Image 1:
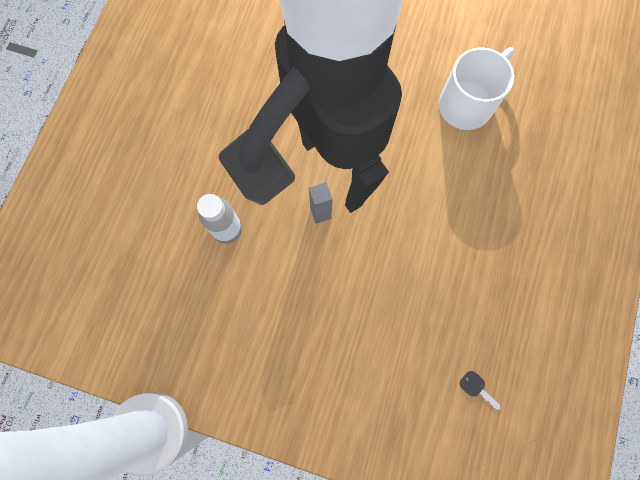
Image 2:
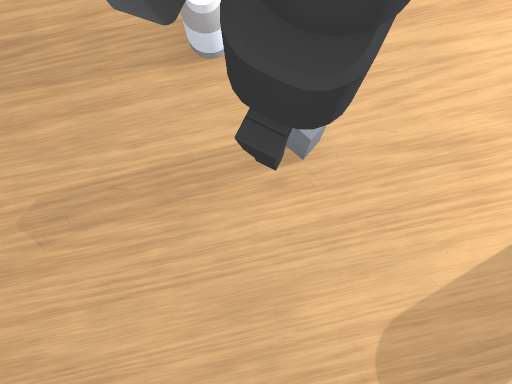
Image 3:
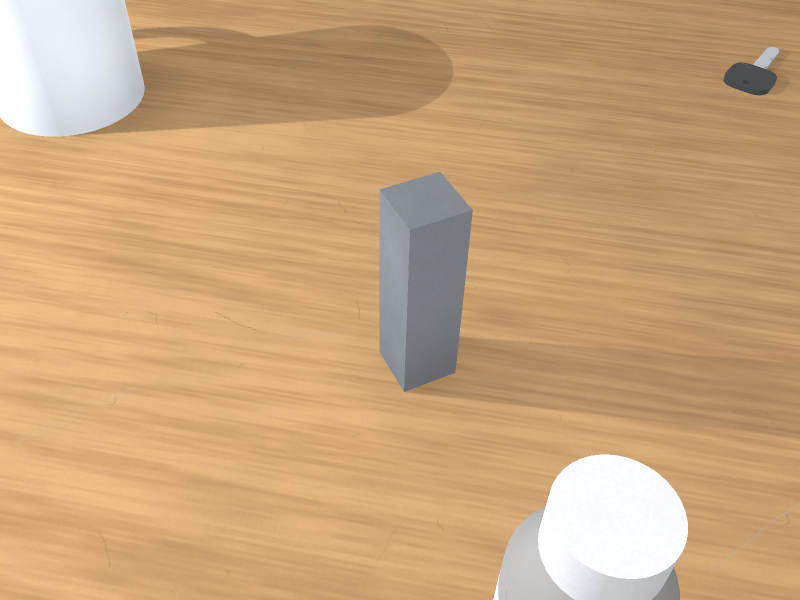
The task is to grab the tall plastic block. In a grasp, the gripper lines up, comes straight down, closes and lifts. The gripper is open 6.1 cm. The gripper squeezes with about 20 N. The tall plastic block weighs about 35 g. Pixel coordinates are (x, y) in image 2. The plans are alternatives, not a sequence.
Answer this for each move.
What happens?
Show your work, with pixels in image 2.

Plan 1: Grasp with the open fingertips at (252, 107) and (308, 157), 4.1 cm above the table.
Way in: clear.
The fingers overlap it by 4.0 cm from their tips.
They meet a corner or a slope.
That's too steep for friction to hold.
Answer: It slips out as the fingers close.

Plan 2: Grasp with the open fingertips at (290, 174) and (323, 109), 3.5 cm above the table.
Way in: clear.
The fingers overlap it by 4.6 cm from their tips.
Width at the pads: 2.4 cm
Once gripped, the pads press on it head-on.
Weight: about 35 g
Center of mass: (305, 132), 0.6 cm horizontally from the middle of where it's gripped
The pads can hold that.
Answer: It's held firmly, and lifts cleanly.

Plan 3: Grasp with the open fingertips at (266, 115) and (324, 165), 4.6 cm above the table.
Way in: clear.
The fingers overlap it by 3.5 cm from their tips.
Width at the pads: 2.1 cm
Once gripped, the pads press on it head-on.
Weight: about 35 g
Center of mass: (305, 132), 1.0 cm horizontally from the middle of where it's gripped
The pads can hold that.
Answer: It's held firmly, and lifts cleanly.

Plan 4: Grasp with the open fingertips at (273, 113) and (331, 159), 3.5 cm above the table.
Way in: clear.
The fingers overlap it by 4.6 cm from their tips.
Width at the pads: 2.1 cm
Once gripped, the pads press on it head-on.
Weight: about 35 g
Center of mass: (305, 132), 0.3 cm horizontally from the middle of where it's gripped
The pads can hold that.
Answer: It's held firmly, and lifts cleanly.

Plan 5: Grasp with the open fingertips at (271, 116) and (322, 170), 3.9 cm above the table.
Way in: clear.
The fingers overlap it by 4.2 cm from their tips.
Width at the pads: 2.1 cm
Once gripped, the pads press on it head-on.
Weight: about 35 g
Center of mass: (305, 132), 1.0 cm horizontally from the middle of where it's gripped
The pads can hold that.
Answer: It's held firmly, and lifts cleanly.

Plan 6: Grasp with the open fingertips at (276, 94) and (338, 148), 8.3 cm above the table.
Way in: clear.
Between the pads: nothing. They close 0.2 cm short of it.
Answer: The fingers miss it, and close on air.

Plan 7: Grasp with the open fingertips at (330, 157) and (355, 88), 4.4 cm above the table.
Way in: clear.
Between the pads: nothing. They close 0.6 cm to the side of it.
Answer: The fingers miss it, and close on air.

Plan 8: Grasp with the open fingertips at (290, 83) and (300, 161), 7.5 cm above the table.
Way in: clear.
The fingers overlap it by 0.6 cm from their tips.
They only catch its edge, so the first finger pushes it aside.
Answer: A finger catches its edge, and pushes it aside.
